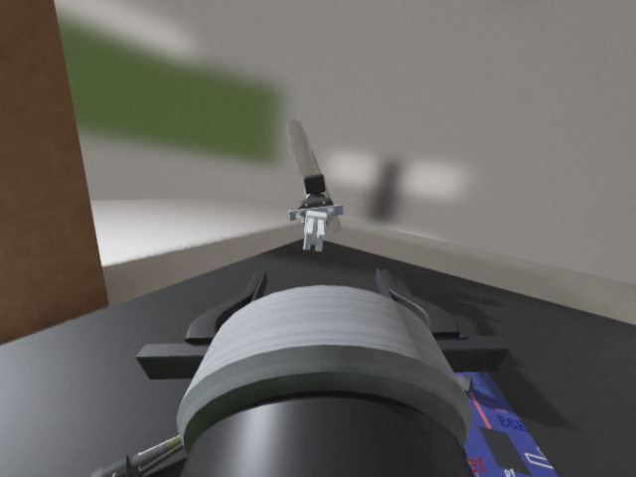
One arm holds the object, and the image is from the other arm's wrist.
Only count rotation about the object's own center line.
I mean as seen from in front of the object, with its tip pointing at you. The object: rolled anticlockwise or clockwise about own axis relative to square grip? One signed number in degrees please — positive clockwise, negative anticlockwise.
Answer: 15.2
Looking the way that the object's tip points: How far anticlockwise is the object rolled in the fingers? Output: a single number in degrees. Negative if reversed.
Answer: 15.2
